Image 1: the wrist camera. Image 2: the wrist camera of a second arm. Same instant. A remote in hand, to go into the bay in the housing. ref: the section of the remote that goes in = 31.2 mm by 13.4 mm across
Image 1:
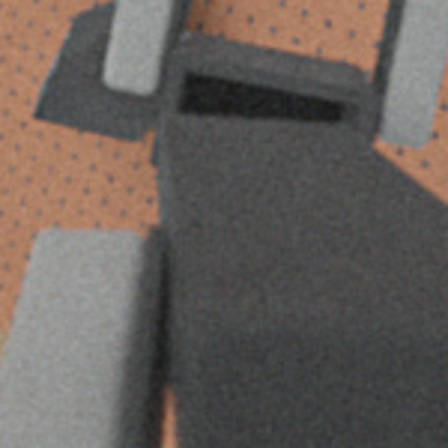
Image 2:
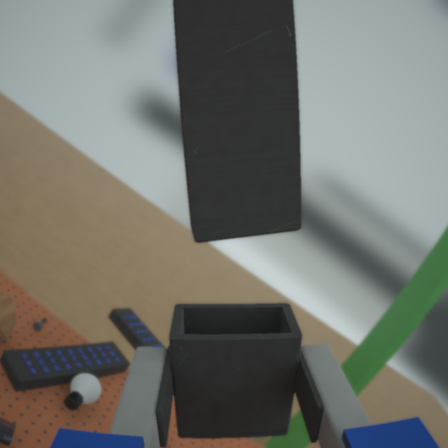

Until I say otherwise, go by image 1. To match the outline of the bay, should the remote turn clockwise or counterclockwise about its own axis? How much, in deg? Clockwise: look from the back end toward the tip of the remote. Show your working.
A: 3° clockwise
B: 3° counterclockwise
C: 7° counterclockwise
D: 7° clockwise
Across its tip, its midline runs from (165, 152) to (336, 162)
Matched to the bay, that would run from (167, 141) to (335, 173)
So it's rolled about 7° counterclockwise
Answer: D
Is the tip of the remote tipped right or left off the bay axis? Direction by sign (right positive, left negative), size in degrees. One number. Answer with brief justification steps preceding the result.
Tip at (251, 157)
50 mm back along its center line: (283, 213)
If it were straight, that would be at (248, 228)
The difference has a component of 34.7 px right
At about 7.66 px/mm, that's 34.7 / 7.66 = 4.5 mm
Its back end leans asin(4.5 / 50) = 5° that way, so its tip points left
Answer: -5
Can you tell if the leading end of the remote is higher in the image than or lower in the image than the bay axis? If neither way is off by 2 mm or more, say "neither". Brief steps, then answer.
Tip at (251, 157), bay at (264, 131)
Gap along the axis ≈ 30.8 mm
Pushed straight in, it lands at (252, 128)
Its miss has a component of 2.9 px up in the image
Scale that way ≈ 5.11 px/mm
Offset = 2.9 / 5.11 = 0.6 mm
Answer: neither
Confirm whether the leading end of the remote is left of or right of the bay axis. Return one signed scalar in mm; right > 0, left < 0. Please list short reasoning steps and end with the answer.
Tip at (251, 157), bay at (264, 131)
Gap along the axis ≈ 30.8 mm
Pushed straight in, it lands at (252, 128)
Its miss has a component of 11.7 px left
Scale that way ≈ 5.22 px/mm
Offset = 11.7 / 5.22 = 2.2 mm
Answer: -2.2
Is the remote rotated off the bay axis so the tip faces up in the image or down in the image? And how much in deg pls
2° down
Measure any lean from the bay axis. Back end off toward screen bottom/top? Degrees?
Toward screen top, 2°
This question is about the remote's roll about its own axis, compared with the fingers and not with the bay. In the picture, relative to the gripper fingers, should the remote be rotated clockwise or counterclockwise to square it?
It should be rotated counterclockwise.
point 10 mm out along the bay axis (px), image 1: (264, 140)
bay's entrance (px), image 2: (234, 320)
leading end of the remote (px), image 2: (244, 230)
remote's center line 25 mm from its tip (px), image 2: (240, 146)
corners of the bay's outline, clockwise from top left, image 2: (183, 307), (282, 307), (291, 332), (179, 334)
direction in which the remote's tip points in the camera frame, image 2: [0.06, 0.94, 0.34]
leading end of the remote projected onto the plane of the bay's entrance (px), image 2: (241, 320)
